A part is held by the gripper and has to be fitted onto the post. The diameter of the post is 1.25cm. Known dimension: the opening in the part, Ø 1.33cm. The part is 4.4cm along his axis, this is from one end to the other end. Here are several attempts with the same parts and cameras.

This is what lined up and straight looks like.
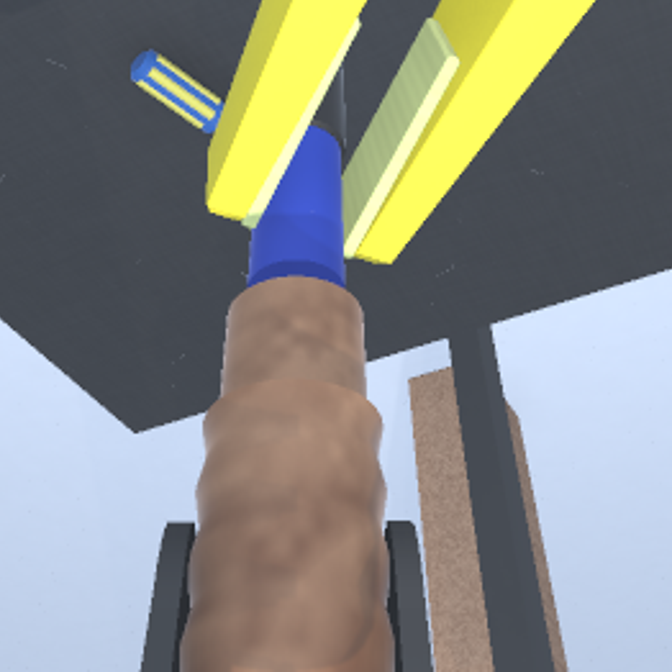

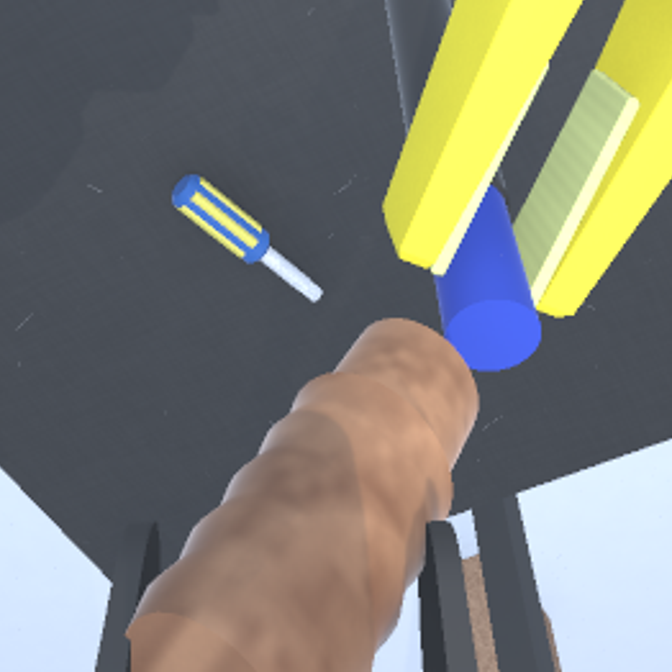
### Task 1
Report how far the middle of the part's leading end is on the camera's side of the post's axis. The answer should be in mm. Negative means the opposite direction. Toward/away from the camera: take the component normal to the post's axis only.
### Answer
0
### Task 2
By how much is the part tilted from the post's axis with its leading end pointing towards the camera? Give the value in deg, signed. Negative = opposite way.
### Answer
-17.1
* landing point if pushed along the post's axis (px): (411, 350)

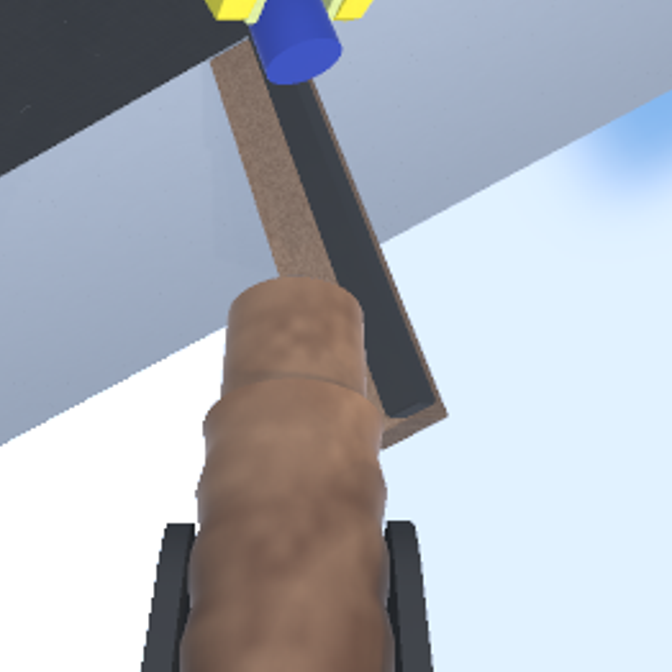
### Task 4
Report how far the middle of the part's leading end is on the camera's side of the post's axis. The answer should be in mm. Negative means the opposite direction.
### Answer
6
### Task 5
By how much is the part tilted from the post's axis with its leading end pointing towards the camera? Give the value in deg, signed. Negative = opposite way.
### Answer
-22.5
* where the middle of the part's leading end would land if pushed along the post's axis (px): (217, 76)

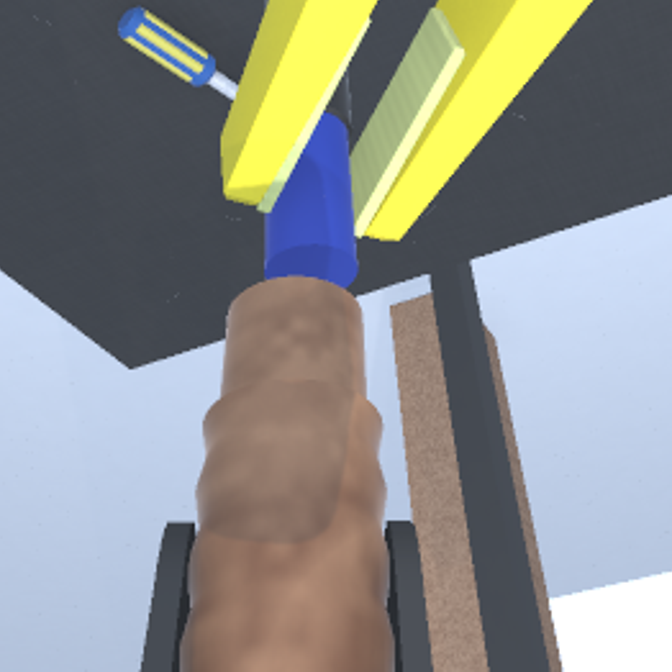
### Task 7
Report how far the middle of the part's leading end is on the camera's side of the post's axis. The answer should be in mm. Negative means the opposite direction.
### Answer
3
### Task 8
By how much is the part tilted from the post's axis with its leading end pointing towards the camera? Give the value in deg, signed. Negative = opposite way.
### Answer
-3.8
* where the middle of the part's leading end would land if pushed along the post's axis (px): (294, 257)

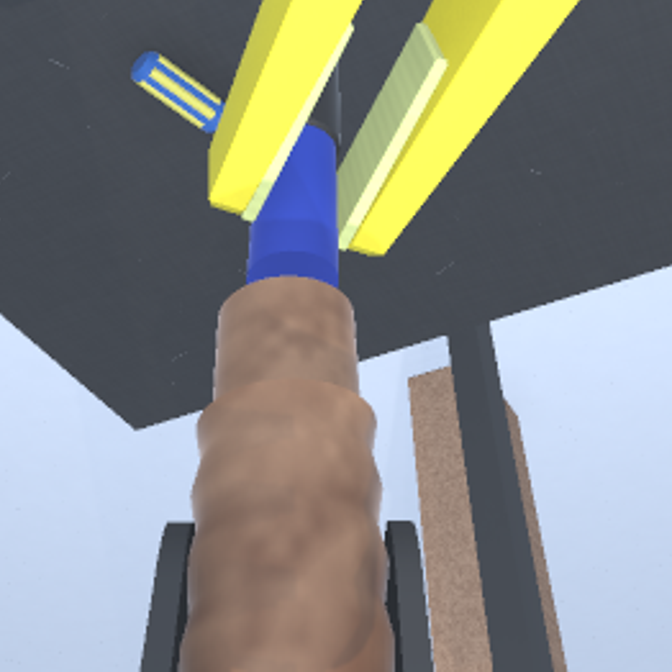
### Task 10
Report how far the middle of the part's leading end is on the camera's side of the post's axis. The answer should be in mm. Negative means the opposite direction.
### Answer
5
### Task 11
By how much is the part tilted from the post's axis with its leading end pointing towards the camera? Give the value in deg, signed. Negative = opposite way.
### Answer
0.0
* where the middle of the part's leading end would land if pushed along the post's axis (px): (288, 257)

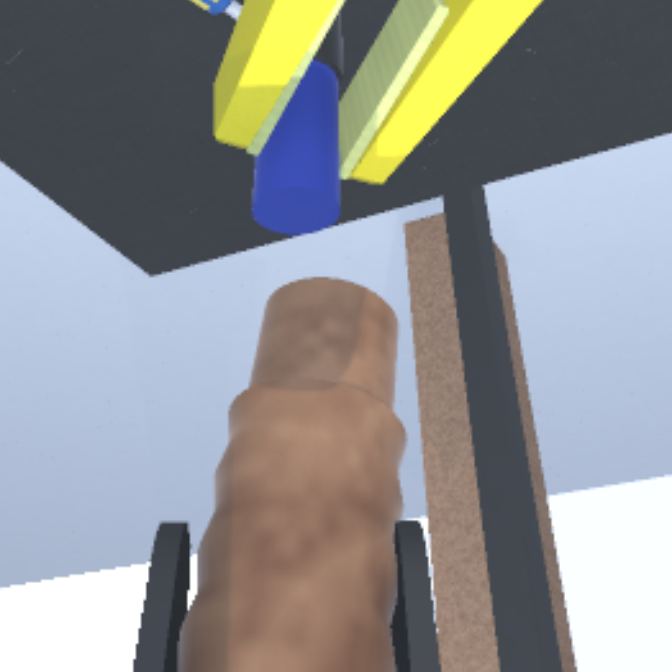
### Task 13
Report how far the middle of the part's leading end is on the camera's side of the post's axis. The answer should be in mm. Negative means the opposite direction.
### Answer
4
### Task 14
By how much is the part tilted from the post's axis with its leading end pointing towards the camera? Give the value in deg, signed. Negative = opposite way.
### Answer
-9.0
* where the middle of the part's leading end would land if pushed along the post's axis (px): (330, 196)

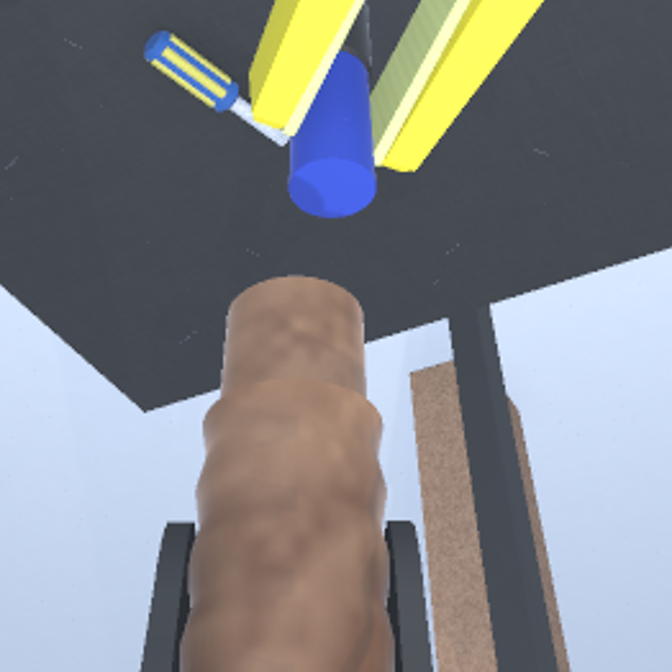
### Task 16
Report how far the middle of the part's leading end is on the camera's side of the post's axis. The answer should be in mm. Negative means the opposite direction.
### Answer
0
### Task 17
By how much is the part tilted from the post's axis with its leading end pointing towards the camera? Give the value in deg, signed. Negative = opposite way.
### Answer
0.0
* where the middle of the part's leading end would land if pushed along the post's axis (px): (298, 190)

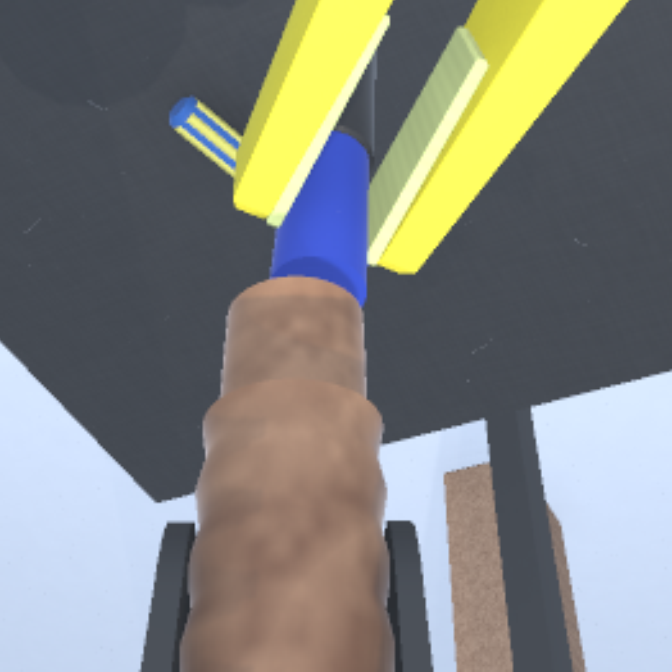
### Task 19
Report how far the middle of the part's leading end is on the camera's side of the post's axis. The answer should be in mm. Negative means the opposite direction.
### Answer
-1
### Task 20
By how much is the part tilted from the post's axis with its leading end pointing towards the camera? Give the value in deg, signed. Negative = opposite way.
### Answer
4.2
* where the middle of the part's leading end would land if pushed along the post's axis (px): (297, 293)
